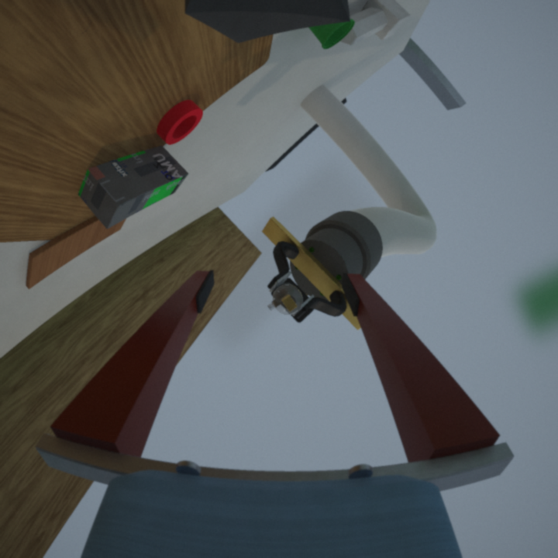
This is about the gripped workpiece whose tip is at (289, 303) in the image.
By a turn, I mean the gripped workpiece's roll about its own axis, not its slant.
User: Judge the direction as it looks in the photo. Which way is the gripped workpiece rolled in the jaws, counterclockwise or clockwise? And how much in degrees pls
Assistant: Clockwise, 8 degrees
